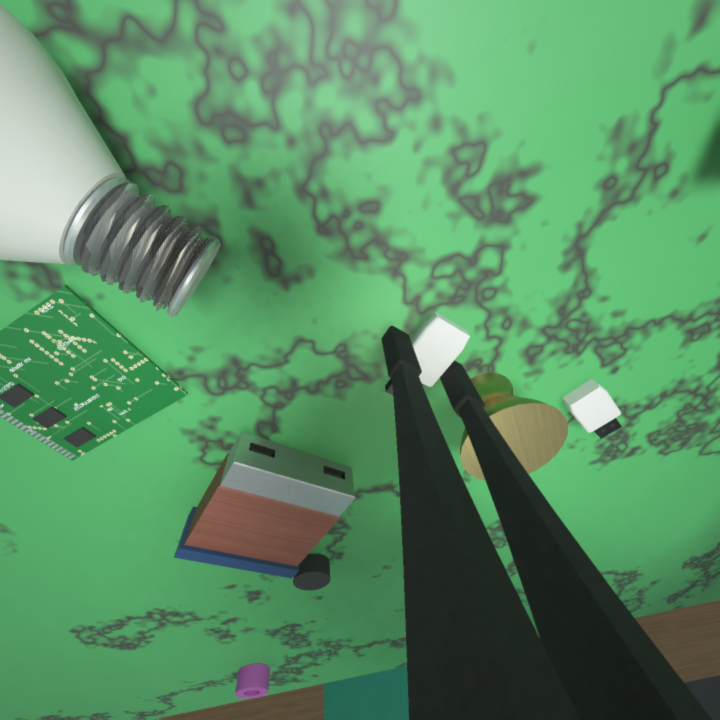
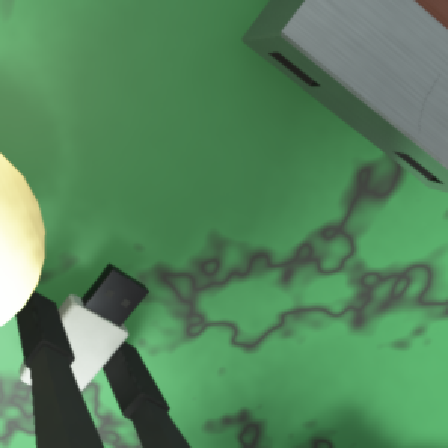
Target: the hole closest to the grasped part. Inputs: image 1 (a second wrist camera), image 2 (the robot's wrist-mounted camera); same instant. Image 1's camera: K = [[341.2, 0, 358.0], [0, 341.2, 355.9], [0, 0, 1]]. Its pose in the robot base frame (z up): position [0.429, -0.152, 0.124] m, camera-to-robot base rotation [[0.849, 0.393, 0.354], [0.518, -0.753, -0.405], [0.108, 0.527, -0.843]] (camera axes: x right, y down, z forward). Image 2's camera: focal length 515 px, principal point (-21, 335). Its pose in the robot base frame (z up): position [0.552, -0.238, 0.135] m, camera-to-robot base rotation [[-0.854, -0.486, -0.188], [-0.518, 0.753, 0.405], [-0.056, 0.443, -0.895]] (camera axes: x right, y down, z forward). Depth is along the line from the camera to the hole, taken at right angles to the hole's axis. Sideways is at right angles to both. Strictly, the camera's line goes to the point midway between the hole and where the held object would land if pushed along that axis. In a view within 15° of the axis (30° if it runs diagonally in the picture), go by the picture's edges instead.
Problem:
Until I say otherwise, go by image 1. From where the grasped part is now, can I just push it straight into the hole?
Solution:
Not yet. Turn the grasped part 5.5° counterclockwise, as seen from its back end. Then slide it straight in.
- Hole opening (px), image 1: (334, 472)
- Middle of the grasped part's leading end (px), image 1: (396, 394)
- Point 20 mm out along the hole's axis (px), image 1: (355, 446)
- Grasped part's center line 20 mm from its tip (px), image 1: (423, 360)
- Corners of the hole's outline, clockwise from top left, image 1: (323, 465), (344, 472), (345, 479), (323, 473)
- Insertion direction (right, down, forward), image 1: [-0.52, 0.75, 0.41]
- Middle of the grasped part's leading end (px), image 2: (129, 277)
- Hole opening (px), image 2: (294, 69)
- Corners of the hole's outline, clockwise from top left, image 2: (267, 53), (277, 51), (321, 86), (309, 86)
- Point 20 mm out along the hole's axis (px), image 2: (226, 154)
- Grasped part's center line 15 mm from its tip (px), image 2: (93, 322)
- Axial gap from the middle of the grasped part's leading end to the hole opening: 54.7 mm
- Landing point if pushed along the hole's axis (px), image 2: (294, 69)
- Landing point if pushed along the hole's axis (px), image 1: (334, 472)
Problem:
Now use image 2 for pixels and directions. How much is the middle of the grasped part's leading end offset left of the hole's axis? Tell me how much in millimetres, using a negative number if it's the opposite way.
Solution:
0.0
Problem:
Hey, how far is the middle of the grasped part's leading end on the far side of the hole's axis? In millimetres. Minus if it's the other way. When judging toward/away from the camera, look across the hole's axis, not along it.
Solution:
0.0
